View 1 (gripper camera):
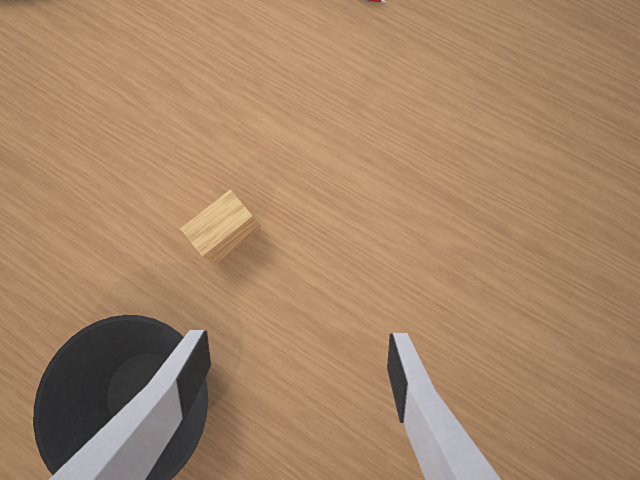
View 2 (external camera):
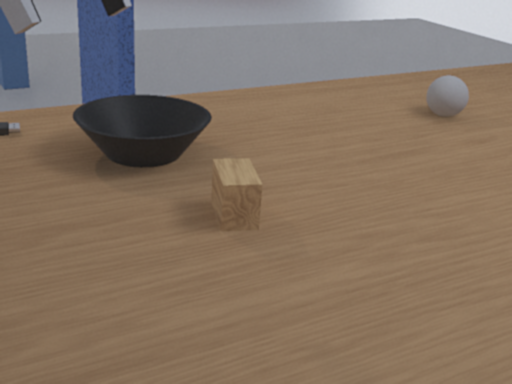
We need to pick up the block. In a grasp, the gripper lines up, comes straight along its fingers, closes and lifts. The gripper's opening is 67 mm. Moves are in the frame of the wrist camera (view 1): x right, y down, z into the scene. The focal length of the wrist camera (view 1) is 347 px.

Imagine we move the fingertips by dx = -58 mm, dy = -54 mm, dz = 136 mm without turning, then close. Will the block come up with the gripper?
Yes.

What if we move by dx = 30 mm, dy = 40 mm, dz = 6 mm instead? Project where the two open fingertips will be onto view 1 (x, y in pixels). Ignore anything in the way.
(291, 443) and (463, 447)

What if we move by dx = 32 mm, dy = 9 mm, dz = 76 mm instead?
(304, 322) and (417, 324)

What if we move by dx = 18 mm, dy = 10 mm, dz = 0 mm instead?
(258, 375) and (437, 378)
